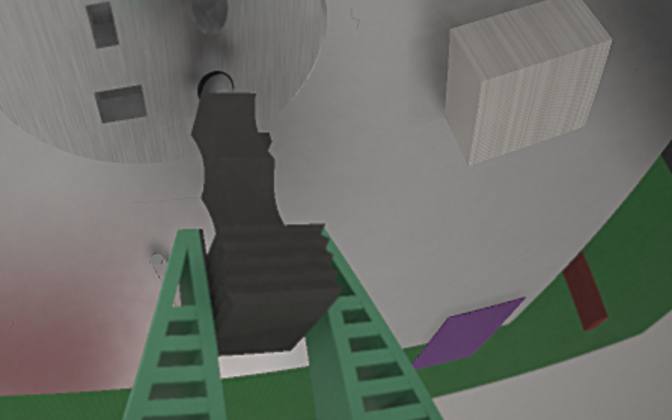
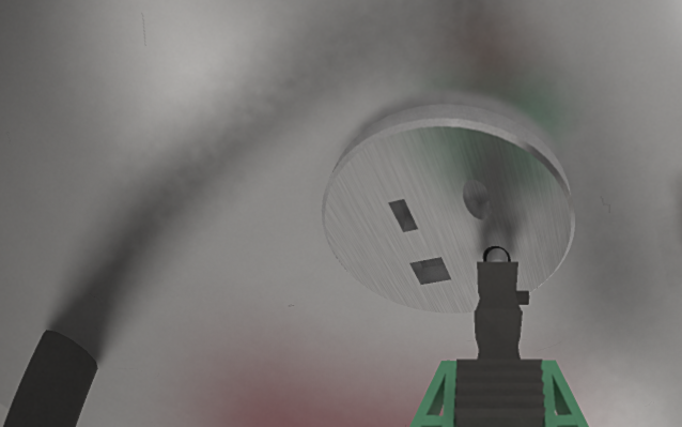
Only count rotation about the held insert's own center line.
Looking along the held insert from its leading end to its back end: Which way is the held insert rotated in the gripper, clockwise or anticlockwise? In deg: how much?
0.0°
